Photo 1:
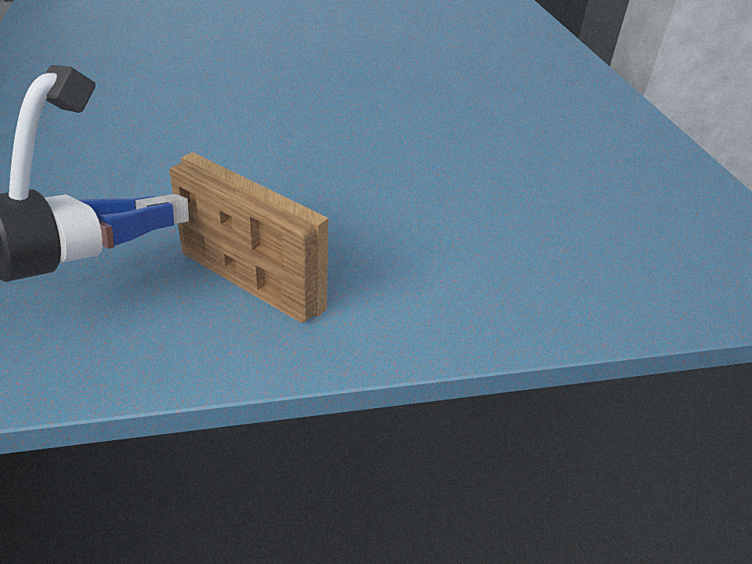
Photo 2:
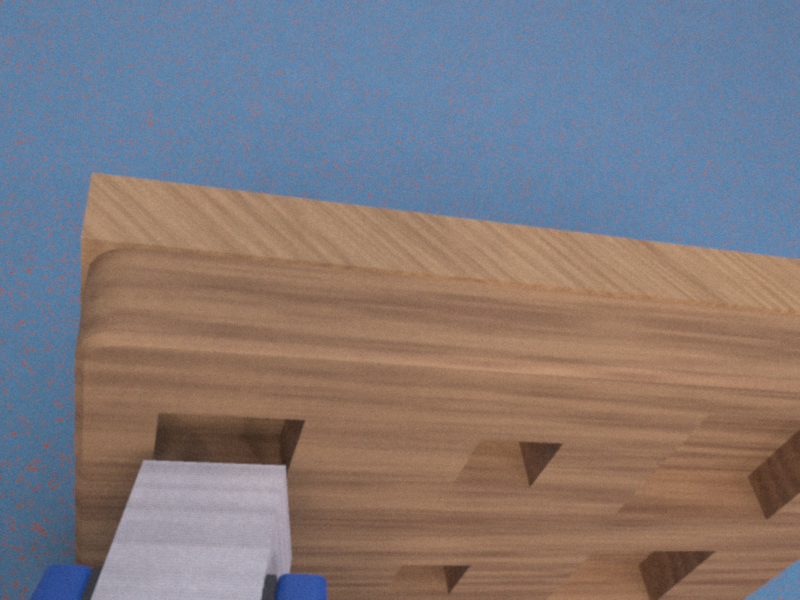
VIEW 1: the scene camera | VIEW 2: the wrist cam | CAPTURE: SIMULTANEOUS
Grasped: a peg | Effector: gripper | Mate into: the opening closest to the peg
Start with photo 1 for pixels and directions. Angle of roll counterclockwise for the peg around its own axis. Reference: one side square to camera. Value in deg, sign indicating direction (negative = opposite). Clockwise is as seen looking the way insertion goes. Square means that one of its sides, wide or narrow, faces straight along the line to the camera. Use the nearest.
-17

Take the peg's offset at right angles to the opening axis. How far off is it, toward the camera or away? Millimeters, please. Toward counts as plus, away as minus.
-2 mm

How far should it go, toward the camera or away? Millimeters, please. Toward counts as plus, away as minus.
+2 mm

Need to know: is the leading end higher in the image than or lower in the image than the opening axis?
lower

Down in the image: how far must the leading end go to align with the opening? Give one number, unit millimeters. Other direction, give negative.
-3

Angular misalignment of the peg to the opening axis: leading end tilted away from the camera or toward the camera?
toward

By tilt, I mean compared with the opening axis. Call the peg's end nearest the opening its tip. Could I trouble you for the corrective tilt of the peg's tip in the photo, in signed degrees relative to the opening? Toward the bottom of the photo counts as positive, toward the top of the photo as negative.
-17°

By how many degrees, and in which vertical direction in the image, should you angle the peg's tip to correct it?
17° up

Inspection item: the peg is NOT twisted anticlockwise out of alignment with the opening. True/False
False

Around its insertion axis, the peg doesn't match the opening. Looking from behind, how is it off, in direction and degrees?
Counter-clockwise by 13°

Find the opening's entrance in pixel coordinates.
[188, 200]

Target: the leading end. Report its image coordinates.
[182, 207]

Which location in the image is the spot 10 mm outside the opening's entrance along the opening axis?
[180, 204]

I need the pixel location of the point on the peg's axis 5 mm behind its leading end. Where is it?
[177, 208]

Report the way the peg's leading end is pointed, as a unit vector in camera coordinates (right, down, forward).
[0.72, -0.23, 0.66]

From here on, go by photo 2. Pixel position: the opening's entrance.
[224, 454]

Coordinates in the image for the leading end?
[220, 511]

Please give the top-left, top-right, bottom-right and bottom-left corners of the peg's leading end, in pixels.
[143, 460], [285, 465], [291, 558], [162, 553]

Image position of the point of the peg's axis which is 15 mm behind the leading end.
[201, 588]

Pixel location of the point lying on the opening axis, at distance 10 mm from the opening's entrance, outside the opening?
[224, 508]

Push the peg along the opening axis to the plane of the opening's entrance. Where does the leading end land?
[221, 466]

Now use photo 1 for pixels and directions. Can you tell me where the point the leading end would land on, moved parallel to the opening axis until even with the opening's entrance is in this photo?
[188, 203]

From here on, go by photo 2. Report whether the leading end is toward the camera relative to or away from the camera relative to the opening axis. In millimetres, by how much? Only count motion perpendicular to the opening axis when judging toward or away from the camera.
away, 4 mm

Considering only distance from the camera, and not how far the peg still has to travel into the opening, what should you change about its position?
Move it closer to the camera

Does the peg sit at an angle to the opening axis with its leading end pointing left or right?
right

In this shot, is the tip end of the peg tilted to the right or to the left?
It's tilted to the right.
